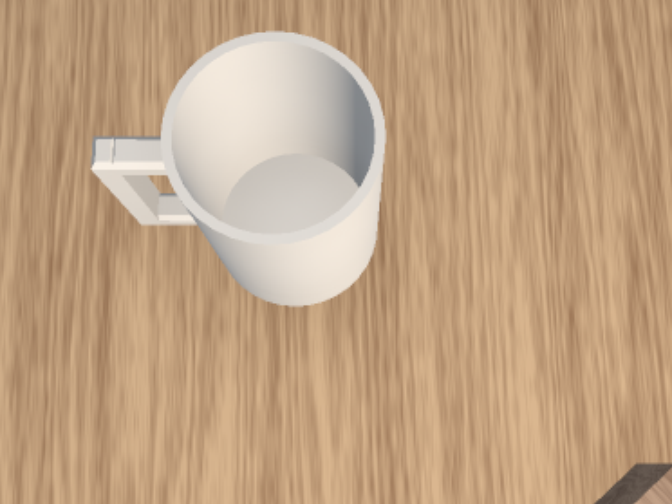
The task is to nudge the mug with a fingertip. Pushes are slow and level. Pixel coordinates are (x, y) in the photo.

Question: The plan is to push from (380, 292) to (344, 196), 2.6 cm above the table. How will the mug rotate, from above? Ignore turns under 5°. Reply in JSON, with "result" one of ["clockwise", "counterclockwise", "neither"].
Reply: {"result": "counterclockwise"}
